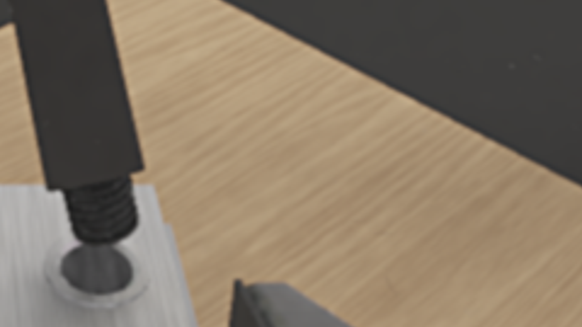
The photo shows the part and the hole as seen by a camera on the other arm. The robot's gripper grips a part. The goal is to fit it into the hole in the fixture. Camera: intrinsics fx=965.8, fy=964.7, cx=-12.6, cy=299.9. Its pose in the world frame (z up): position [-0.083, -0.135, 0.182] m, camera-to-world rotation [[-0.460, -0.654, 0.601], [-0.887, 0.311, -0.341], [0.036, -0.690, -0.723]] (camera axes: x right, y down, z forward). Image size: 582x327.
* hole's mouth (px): (97, 265)
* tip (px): (105, 227)
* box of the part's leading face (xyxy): [74, 208, 137, 247]
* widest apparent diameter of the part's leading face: 64 px
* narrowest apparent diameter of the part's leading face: 36 px
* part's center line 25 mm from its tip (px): (85, 132)
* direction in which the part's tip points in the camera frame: [0.25, 0.76, 0.61]
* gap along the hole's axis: 9 mm
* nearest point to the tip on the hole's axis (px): (102, 237)
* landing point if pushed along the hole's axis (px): (101, 254)

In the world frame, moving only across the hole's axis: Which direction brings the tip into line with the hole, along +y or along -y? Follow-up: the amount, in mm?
+y, 3 mm

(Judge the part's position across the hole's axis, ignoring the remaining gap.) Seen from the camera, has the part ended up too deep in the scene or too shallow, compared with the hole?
Too deep

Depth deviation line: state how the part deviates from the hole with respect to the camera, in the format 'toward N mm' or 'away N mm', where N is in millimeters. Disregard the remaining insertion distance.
away 4 mm

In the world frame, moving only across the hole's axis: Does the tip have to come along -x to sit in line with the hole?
yes

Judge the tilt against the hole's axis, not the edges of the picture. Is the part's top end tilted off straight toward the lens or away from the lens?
Away from the lens, 4 degrees.

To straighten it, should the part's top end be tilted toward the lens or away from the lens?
Toward the lens, 4 degrees.

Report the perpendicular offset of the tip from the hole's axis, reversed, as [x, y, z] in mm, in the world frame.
[-2.5, 2.6, 0.0]

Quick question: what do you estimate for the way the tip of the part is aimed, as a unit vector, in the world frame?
[-0.24, -0.19, -0.95]

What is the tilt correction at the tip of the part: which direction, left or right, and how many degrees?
Left, 17°

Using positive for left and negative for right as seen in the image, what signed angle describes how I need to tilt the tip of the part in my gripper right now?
17°
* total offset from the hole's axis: 4 mm
